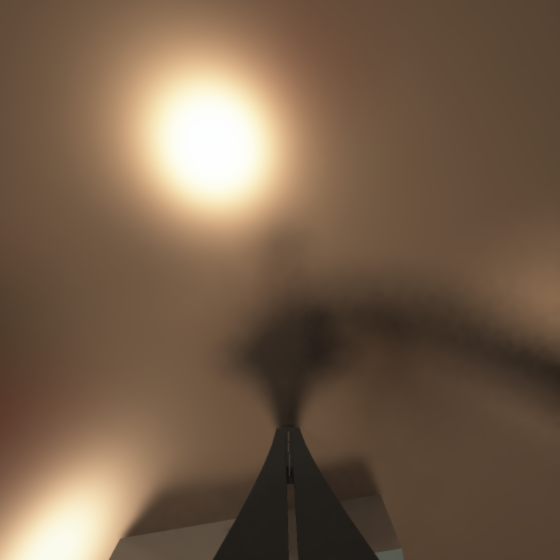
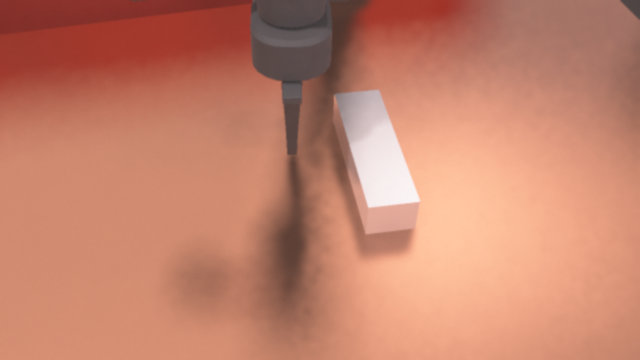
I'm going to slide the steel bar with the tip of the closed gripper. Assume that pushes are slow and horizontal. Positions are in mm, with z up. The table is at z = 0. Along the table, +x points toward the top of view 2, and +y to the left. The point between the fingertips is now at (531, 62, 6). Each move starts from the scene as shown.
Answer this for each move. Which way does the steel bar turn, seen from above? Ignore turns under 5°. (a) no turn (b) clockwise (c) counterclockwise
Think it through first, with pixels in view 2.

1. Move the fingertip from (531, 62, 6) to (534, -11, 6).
Center of mass: (372, 157)
Path: (292, 151) to (378, 150)
Looking along the push, its line passes 19 mm left of the center of mass.
Pushing on the left turns it clockwise.
Answer: b

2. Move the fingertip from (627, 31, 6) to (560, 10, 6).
Center of mass: (372, 157)
Path: (327, 81) to (352, 129)
Looking along the push, its line passes 1 mm right of the center of mass.
That leaves almost no lever to turn it.
Answer: a

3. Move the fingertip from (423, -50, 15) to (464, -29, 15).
Center of mass: (372, 157)
Path: (439, 244) to (406, 202)
Looking along the push, its line passes 1 mm left of the center of mass.
That leaves almost no lever to turn it.
Answer: a

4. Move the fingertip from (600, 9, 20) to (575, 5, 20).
Center of mass: (372, 157)
Path: (353, 87) to (359, 105)
The line of the push goes through the center of mass.
That leaves almost no lever to turn it.
Answer: a

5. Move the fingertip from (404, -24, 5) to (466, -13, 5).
Center of mass: (372, 157)
Path: (405, 273) to (385, 209)
The line of the push goes through the center of mass.
That leaves almost no lever to turn it.
Answer: a
